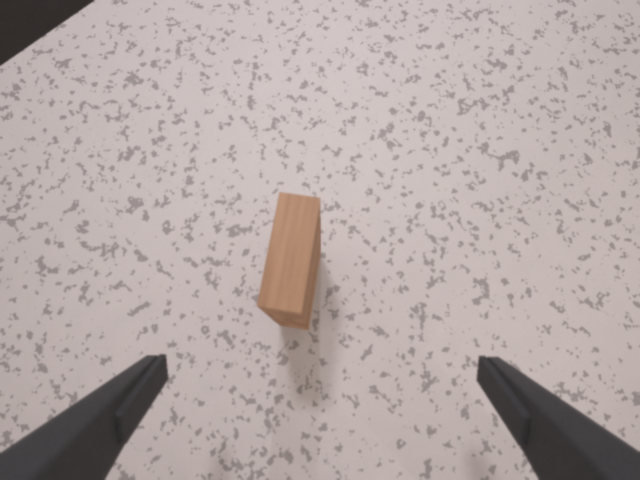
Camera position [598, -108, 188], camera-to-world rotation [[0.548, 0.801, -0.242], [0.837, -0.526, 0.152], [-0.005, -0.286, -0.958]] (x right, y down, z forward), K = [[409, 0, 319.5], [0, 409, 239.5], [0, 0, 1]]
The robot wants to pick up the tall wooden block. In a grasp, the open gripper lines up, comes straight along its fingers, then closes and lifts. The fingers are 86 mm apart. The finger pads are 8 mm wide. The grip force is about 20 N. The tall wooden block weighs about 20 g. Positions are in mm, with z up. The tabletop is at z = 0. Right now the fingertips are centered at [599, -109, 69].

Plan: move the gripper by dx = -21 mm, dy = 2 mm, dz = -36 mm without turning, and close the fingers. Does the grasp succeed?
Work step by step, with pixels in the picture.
Open fingertips: [182, 313] and [410, 314]
Their height above the table: 33 mm
Way in: clear.
The fingers overlap it by 14 mm from their tips.
Width at the pads: 13 mm
Once gripped, the pads press on it head-on.
Weight: about 20 g
Center of mass: [296, 273]
The pads can hold that.
Answer: Yes.
